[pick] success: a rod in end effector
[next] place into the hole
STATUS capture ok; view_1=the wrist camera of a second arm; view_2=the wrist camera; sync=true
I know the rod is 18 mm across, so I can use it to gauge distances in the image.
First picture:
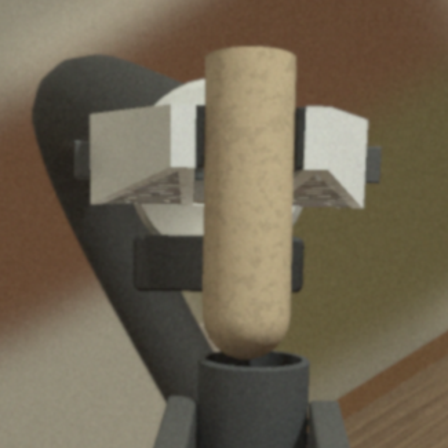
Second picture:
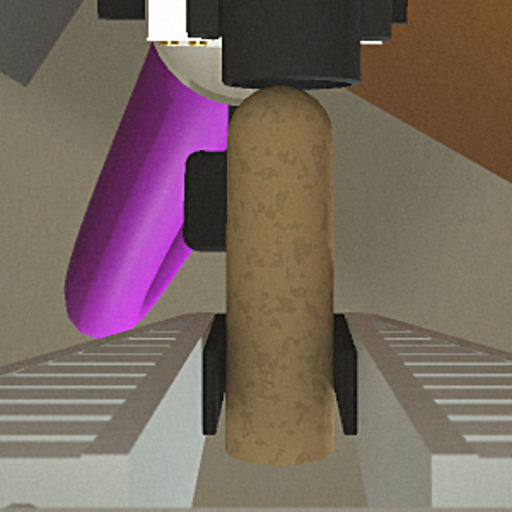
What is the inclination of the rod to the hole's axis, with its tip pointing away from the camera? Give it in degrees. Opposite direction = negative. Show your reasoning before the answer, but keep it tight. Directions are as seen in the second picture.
If it were straight, the rod would be seen about 85° from end-on
It's seen about 83° from end-on
Its rear end leans 85 - 83 = 2° toward the camera, so its tip points away from the camera
Answer: 2
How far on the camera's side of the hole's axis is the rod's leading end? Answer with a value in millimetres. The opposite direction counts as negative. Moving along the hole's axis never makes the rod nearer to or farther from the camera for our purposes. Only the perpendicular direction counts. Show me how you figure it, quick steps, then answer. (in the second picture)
The second picture: tip at (280, 86), hole at (291, 84)
The first picture: tip at (245, 358), hole at (253, 358)
Let g be the gap along the axis, d the offset away from the second picture's camera, and s the offset to the right in the second picture
s ≈ -1.8 mm
In the second picture it looks 0.3 mm out along the axis: 1.0 g + 0.09 d = 0.3
In the first picture it looks 0.0 mm out along the axis: 0.98 g - 0.17 d + 0.02 s = 0.0
Solving: g = 0.2 mm, d = 1.0 mm
Answer: -1.0
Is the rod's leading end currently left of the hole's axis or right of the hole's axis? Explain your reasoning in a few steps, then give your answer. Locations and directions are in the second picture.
Tip at (280, 86), hole at (291, 84)
Gap along the axis ≈ 0.2 mm
Pushed straight in, it lands at (280, 85)
Its miss has a component of 10.8 px left
Scale that way ≈ 5.91 px/mm
Offset = 10.8 / 5.91 = 1.8 mm
Answer: Left
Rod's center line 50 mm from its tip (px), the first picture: (249, 110)
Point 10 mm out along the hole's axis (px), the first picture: (254, 310)
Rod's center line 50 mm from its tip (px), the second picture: (279, 386)
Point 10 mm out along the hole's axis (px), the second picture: (291, 144)
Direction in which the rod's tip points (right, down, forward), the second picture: [0.00, -1.00, 0.06]
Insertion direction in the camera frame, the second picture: [0.00, -1.00, 0.02]
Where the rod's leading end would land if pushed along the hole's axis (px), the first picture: (245, 359)
